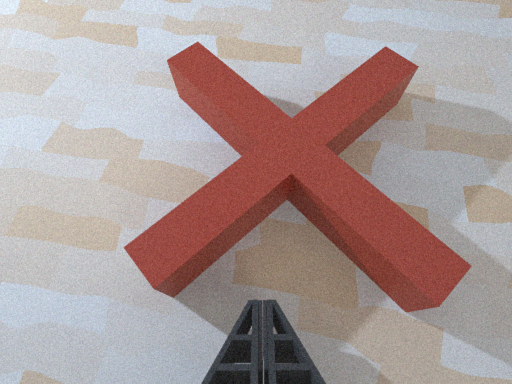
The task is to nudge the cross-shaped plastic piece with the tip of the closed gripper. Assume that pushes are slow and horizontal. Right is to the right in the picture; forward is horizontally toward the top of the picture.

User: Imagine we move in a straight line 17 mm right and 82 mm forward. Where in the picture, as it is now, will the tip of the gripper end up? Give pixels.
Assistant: [293, 142]

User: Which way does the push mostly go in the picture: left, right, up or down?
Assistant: up

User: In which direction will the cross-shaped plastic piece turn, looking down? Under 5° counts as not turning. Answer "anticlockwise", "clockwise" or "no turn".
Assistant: no turn

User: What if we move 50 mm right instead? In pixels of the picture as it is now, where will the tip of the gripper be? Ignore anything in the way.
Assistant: [386, 309]
